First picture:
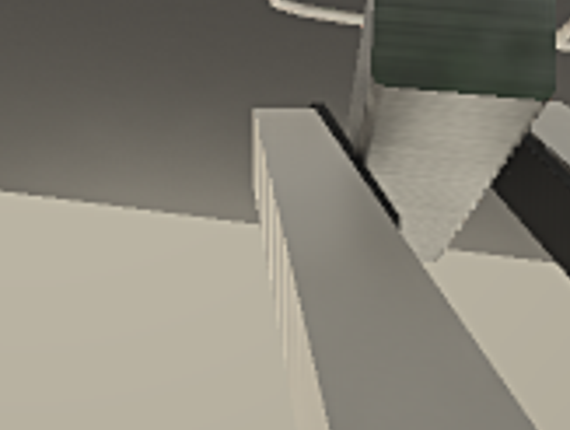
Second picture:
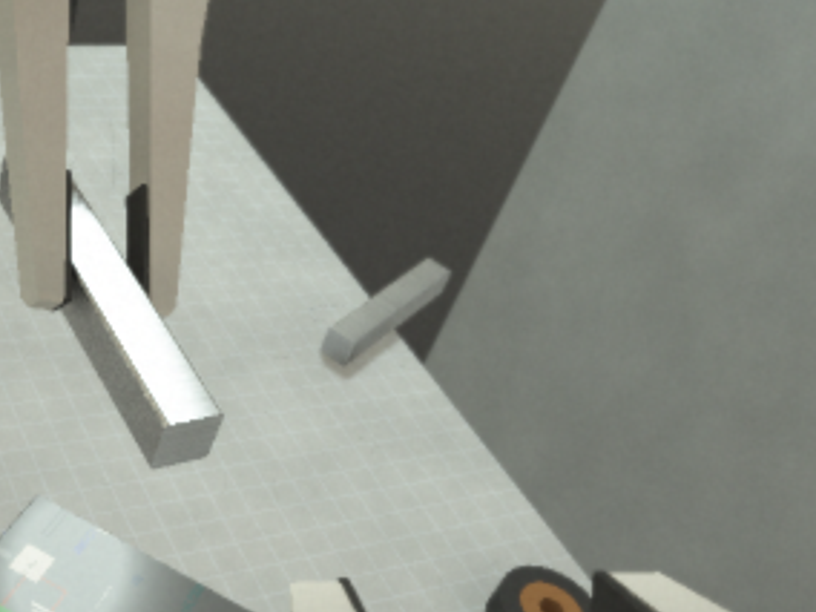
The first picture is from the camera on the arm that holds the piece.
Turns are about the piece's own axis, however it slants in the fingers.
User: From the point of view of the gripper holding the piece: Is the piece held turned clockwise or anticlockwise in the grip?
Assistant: Clockwise
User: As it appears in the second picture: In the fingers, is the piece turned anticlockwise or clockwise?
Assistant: Anticlockwise
